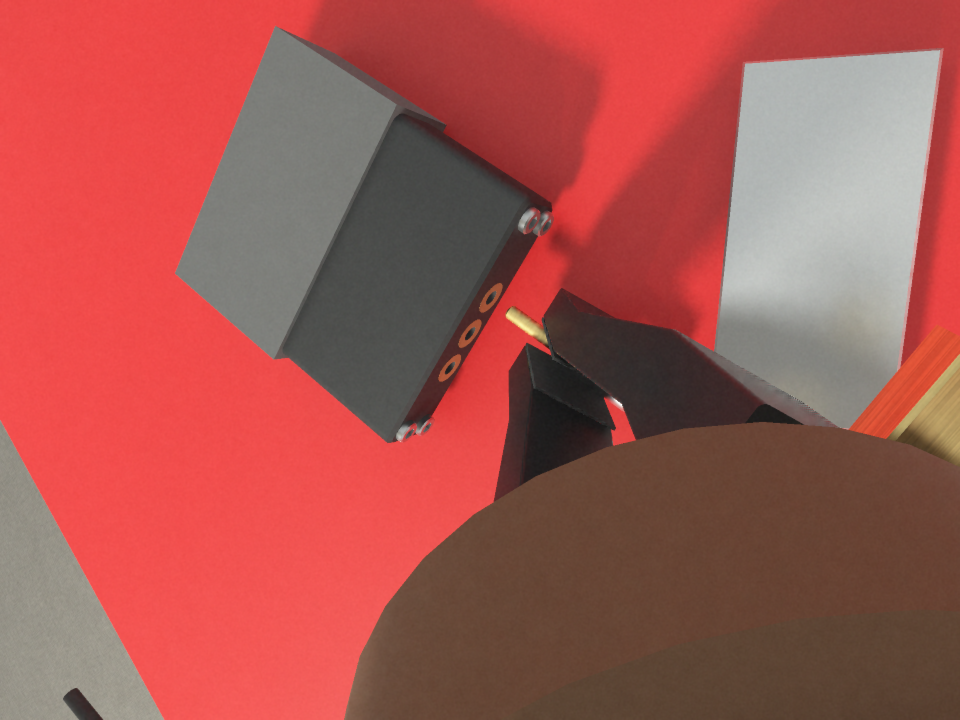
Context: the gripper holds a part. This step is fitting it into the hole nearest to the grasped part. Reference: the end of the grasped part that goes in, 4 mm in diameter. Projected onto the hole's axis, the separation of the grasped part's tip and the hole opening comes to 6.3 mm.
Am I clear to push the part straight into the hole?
Yes. It's lined up and straight, so slide it straight in.
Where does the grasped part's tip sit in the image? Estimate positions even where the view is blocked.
(508, 310)
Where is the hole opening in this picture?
(491, 297)
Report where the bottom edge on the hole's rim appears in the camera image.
(486, 304)
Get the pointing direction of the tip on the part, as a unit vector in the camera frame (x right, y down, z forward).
[-0.75, -0.58, 0.32]
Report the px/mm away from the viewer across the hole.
1.3
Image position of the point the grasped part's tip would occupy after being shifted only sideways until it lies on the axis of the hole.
(508, 310)
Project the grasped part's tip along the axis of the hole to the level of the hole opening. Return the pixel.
(491, 297)
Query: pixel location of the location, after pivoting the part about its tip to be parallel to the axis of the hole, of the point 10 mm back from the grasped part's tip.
(537, 331)
